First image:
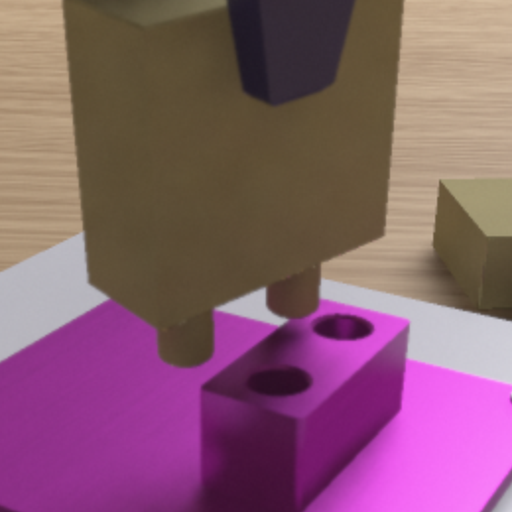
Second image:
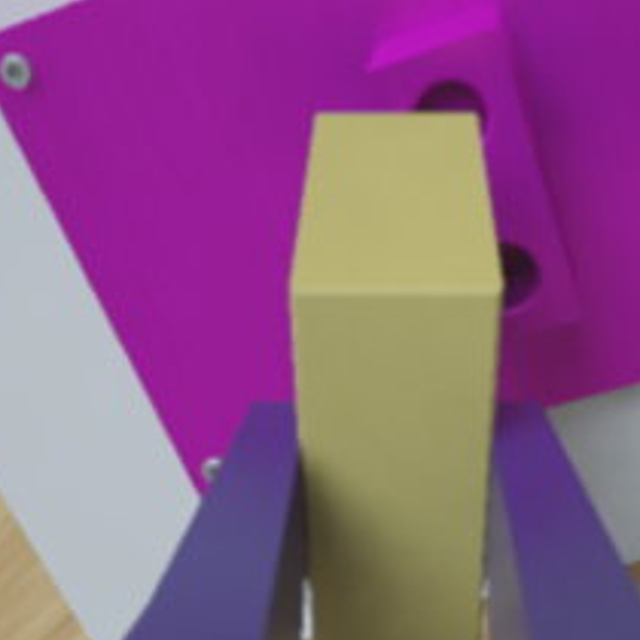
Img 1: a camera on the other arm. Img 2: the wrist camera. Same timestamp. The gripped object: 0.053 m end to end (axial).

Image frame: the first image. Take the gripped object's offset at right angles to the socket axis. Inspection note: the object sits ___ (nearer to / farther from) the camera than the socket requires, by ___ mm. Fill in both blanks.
Farther from, 3.7 mm
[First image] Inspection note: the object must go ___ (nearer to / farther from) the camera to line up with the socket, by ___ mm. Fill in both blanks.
Nearer to, 3.7 mm
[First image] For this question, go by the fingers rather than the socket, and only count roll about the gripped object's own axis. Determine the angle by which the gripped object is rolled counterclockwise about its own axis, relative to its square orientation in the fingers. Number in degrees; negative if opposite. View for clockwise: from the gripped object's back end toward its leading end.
0
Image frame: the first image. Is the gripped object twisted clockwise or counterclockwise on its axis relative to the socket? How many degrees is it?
Clockwise, 20°
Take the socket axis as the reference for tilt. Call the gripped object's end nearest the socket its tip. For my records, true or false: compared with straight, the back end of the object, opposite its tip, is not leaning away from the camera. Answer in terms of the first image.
True
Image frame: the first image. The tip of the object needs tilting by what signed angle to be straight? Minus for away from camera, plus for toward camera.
+7°
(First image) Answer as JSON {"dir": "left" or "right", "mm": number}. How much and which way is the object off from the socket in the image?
{"dir": "left", "mm": 11.1}
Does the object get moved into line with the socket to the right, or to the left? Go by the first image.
right
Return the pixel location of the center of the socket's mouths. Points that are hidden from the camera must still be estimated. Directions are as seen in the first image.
[311, 352]
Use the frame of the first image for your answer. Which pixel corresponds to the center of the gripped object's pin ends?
[241, 330]
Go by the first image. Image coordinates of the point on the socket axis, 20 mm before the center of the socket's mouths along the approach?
[318, 228]
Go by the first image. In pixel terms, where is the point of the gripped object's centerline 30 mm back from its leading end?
[240, 149]
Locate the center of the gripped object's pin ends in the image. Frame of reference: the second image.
[396, 246]
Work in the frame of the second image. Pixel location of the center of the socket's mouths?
[477, 202]
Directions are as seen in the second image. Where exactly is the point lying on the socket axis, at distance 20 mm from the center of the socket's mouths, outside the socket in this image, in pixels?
[474, 259]
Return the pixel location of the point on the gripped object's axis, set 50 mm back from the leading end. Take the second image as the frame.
[396, 477]
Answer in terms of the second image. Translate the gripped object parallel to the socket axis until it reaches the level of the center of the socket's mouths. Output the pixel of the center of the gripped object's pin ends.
[397, 242]
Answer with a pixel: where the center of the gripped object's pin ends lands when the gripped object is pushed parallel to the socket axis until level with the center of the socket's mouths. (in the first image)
[240, 339]
